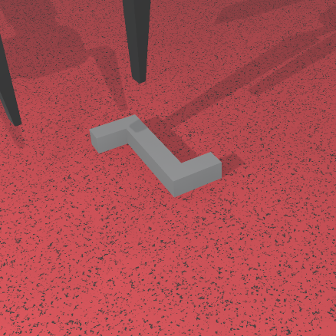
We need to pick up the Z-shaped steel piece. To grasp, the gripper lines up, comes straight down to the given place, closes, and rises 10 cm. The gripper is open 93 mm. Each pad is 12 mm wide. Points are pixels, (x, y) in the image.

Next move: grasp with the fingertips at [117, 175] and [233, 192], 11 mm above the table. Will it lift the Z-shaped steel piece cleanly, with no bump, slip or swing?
No
